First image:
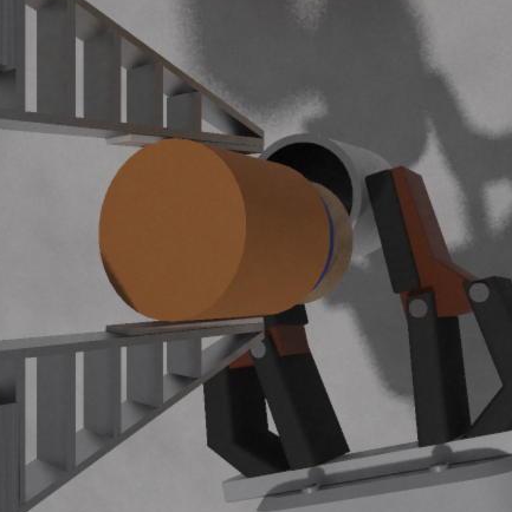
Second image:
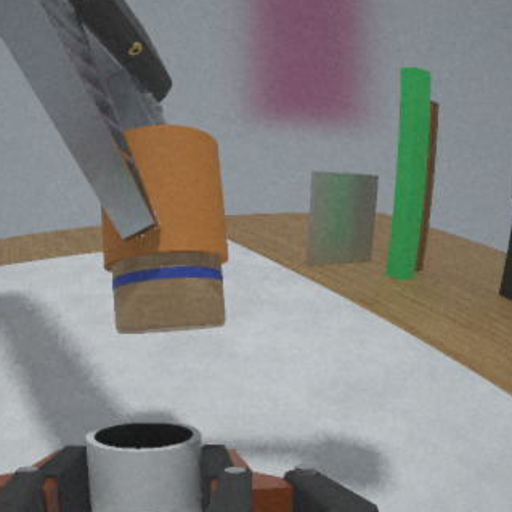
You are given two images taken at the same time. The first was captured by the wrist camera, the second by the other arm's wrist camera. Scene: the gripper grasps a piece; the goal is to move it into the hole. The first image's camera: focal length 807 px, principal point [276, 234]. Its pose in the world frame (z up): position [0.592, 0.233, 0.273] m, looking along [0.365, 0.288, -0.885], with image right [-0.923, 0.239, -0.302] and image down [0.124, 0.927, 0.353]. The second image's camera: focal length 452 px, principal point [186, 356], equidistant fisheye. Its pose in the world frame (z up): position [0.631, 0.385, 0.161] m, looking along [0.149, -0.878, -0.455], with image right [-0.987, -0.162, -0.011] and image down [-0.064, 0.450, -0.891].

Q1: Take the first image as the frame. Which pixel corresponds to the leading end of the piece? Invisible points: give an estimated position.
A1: [299, 242]
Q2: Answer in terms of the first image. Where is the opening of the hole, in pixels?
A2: [301, 197]
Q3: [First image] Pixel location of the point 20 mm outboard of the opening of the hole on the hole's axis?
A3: [267, 193]
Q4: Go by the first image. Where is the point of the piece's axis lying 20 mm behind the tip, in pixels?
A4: [250, 237]
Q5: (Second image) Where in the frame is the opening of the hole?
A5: [143, 434]
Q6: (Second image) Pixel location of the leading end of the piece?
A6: [171, 329]
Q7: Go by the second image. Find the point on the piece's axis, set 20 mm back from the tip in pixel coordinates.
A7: [165, 249]
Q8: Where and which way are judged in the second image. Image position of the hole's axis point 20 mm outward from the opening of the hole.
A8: [141, 364]
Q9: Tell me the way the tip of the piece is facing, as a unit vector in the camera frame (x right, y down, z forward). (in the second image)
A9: [0.07, 1.00, 0.02]
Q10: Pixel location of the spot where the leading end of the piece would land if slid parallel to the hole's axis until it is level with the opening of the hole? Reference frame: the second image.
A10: [173, 449]
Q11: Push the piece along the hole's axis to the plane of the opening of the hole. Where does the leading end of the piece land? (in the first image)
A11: [347, 241]
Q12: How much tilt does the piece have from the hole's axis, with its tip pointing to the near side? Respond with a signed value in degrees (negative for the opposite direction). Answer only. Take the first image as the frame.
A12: 5
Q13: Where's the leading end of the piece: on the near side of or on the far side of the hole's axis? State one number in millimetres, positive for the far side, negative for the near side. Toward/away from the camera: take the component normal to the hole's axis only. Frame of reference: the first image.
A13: -13.2
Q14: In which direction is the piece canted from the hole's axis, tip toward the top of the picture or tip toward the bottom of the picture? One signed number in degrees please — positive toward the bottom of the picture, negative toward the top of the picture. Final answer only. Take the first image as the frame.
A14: 3
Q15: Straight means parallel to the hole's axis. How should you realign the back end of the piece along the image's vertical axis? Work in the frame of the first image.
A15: Tilt it down
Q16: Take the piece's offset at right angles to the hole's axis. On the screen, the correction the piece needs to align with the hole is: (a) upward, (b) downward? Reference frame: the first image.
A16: (a) upward
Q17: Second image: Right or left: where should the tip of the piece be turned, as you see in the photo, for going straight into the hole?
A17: left
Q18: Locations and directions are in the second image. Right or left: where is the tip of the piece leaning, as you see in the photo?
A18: right
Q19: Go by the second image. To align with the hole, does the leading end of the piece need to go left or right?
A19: Left
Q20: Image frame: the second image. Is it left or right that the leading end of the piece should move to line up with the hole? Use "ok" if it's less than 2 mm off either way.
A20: Left
